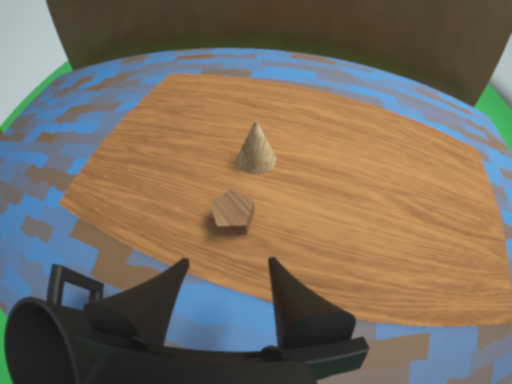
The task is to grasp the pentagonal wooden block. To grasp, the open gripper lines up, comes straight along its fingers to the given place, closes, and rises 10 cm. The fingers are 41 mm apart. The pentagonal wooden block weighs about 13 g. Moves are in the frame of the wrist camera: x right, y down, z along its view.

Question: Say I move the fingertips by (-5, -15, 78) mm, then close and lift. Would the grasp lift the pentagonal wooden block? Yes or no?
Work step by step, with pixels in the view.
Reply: Open fingertips: (209, 217) and (257, 215)
Their height above the table: 18 mm
Way in: clear.
The fingers overlap it by 8 mm from their tips.
Width at the pads: 30 mm
Once gripped, the pads press on it about 20° from head-on.
Weight: about 13 g
Center of mass: (232, 213)
The pads can hold that.
Answer: Yes
